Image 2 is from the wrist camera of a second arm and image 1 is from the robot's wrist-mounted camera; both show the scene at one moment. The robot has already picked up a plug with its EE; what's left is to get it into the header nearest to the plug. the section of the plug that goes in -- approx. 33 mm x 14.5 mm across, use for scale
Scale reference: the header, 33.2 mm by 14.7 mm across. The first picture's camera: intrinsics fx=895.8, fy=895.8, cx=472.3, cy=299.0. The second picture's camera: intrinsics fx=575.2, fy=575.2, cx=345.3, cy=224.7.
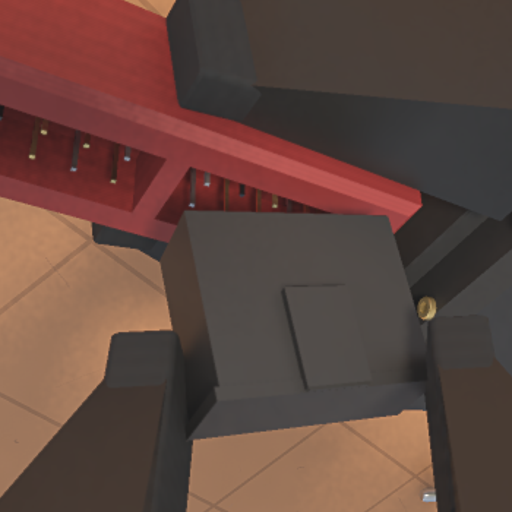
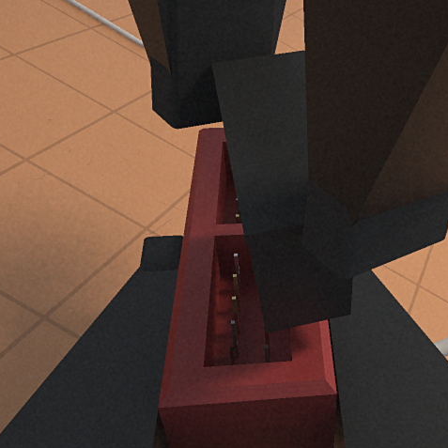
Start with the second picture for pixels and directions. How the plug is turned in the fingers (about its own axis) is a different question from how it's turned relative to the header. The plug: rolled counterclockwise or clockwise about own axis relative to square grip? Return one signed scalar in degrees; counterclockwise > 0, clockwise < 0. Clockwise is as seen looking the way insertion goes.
-25
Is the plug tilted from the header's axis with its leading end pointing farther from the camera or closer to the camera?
farther
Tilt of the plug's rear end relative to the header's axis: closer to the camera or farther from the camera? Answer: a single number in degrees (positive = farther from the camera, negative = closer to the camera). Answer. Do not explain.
-13
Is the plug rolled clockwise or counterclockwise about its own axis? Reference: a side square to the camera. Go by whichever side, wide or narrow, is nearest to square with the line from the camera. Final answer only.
counterclockwise
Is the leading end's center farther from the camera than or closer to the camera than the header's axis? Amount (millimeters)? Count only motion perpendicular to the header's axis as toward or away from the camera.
farther, 2 mm
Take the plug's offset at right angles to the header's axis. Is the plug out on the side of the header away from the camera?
Yes
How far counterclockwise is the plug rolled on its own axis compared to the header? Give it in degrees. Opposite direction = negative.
8
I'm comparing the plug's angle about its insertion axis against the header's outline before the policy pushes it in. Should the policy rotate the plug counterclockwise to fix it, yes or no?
No.
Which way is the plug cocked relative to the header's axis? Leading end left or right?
right
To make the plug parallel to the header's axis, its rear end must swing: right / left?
right
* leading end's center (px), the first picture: (276, 235)
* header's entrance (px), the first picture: (266, 222)
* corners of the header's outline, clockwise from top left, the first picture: (190, 166), (372, 226), (330, 269), (154, 219)
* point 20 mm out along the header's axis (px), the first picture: (269, 322)
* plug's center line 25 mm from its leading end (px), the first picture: (311, 381)
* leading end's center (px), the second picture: (289, 245)
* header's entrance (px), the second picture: (249, 291)
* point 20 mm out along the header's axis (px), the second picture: (241, 209)
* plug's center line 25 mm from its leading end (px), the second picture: (280, 151)
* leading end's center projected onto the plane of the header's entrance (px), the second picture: (290, 280)
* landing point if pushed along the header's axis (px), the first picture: (275, 191)
